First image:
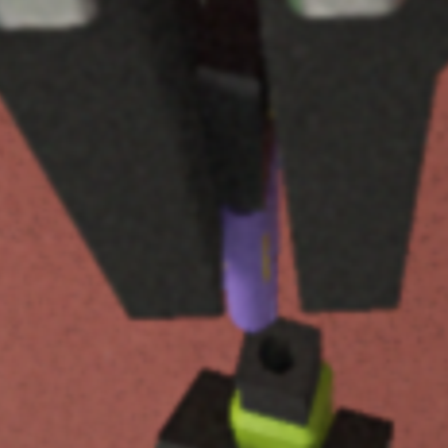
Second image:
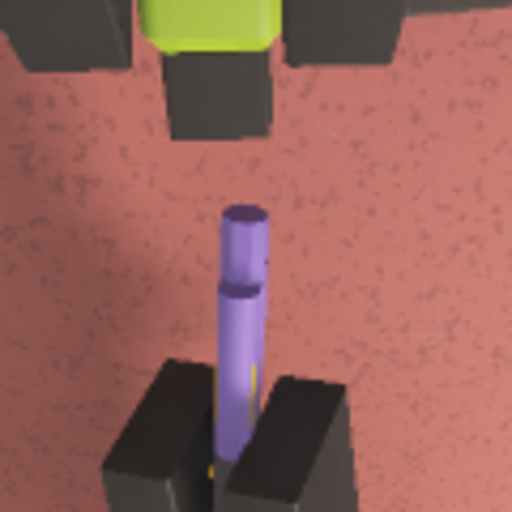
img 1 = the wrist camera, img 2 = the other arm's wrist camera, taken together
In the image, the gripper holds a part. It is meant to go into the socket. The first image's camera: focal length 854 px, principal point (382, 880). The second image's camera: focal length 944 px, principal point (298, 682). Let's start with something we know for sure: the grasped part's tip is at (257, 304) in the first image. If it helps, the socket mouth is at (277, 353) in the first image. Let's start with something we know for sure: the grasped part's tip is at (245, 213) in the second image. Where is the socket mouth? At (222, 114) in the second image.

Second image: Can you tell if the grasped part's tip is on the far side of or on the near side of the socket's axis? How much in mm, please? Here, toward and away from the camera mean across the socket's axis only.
Near side, 1 mm

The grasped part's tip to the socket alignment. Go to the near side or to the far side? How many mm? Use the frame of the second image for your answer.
Far side, 1 mm

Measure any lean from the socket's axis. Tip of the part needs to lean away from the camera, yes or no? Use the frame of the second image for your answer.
No

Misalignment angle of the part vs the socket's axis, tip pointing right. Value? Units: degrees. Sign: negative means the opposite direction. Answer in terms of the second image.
6

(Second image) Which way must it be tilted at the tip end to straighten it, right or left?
left
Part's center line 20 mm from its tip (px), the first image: (250, 203)
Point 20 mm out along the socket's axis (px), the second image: (236, 289)
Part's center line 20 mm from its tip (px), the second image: (240, 375)
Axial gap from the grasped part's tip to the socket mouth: 10 mm
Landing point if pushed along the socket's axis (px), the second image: (239, 117)
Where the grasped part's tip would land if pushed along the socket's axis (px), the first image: (264, 354)

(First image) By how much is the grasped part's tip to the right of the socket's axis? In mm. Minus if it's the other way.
-2

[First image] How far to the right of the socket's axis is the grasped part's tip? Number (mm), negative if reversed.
-2
